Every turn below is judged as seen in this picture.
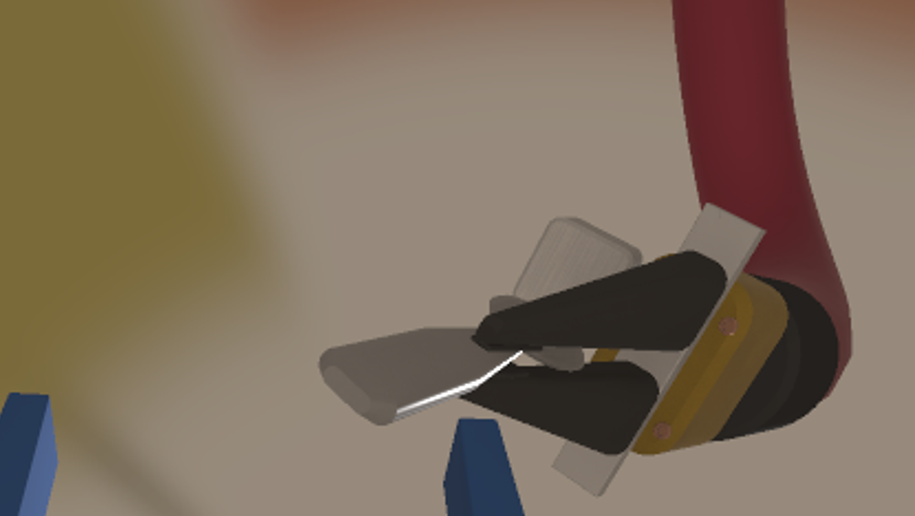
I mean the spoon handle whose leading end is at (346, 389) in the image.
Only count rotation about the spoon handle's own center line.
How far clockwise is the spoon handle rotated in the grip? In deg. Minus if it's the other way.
+12
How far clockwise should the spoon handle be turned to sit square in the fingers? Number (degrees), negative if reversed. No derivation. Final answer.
-12
